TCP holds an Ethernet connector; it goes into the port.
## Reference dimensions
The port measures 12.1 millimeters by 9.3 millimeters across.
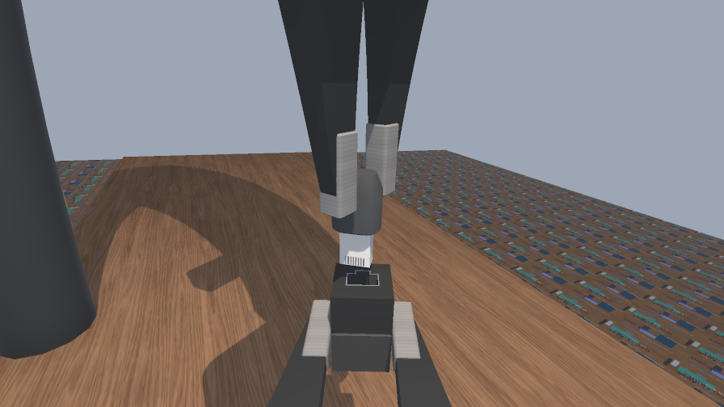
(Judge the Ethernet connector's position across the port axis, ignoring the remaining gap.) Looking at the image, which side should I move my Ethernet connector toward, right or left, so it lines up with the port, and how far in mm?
Right, 2 mm
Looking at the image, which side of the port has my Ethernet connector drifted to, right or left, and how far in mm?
Left, 2 mm
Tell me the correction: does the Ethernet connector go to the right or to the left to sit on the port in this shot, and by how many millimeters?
To the right, 2 millimeters
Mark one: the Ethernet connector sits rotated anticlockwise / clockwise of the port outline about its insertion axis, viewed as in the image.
clockwise
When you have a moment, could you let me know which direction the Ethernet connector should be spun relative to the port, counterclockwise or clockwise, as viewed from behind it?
Counterclockwise
